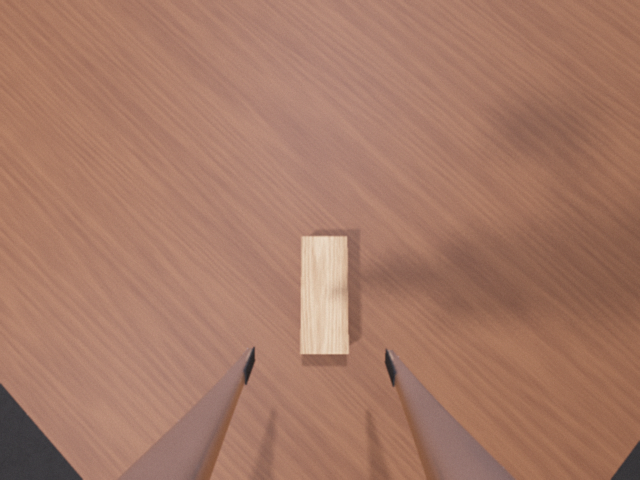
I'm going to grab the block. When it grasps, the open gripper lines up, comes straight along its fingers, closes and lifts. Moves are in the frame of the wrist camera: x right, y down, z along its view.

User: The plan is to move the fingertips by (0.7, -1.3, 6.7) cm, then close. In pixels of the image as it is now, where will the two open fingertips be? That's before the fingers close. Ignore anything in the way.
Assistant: (284, 301) and (374, 302)

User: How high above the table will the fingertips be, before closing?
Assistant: 2.9 cm

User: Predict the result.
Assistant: The fingers miss it, and close on air.

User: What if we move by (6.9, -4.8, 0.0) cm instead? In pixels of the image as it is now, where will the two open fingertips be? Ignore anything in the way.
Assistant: (392, 257) and (522, 258)

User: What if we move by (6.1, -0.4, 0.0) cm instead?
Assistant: (377, 346) and (508, 347)

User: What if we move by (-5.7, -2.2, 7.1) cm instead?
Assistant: (198, 288) and (286, 289)

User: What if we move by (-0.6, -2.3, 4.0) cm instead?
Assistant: (259, 294) and (362, 295)
